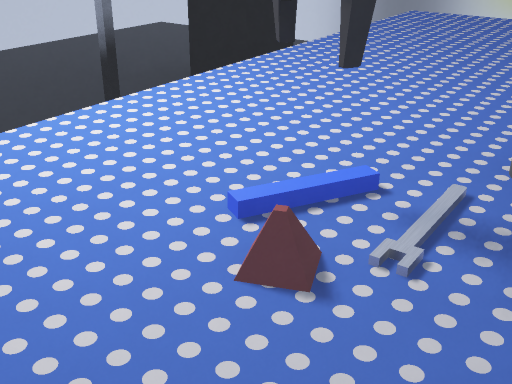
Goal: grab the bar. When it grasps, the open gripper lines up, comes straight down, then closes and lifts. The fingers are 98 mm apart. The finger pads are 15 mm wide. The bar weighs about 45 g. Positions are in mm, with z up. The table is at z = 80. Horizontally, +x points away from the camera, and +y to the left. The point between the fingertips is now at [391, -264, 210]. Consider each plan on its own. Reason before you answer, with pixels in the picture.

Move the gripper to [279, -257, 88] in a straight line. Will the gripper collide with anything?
Path of the gripper's tip: [314, 53] to [311, 260]
Height above the table: 130 mm to 8 mm
Nothing is in the way.
Answer: No

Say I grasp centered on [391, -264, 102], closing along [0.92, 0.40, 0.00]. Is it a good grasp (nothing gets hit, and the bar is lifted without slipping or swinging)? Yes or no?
Open fingertips: [283, 158] and [337, 201]
Their height above the table: 22 mm
Way in: clear.
Between the pads: nothing. They close 5 mm short of it.
Answer: No

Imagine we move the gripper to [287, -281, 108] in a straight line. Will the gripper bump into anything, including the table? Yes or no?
Path of the gripper's tip: [314, 53] to [345, 229]
Height above the table: 130 mm to 28 mm
Nothing is in the way.
Answer: No

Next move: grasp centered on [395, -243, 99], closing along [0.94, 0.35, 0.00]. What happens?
Open fingertips: [264, 159] and [308, 202]
Their height above the table: 19 mm
Way in: clear.
Between the pads: nothing. They close 2 mm short of it.
Answer: The fingers miss it, and close on air.

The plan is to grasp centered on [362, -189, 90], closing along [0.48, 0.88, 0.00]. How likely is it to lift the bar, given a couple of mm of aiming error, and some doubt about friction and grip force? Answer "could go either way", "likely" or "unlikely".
Open fingertips: [173, 192] and [273, 218]
Their height above the table: 10 mm
Way in: clear.
The fingers overlap it by 7 mm from their tips.
They only catch its edge, so the first finger pushes it aside.
Answer: unlikely
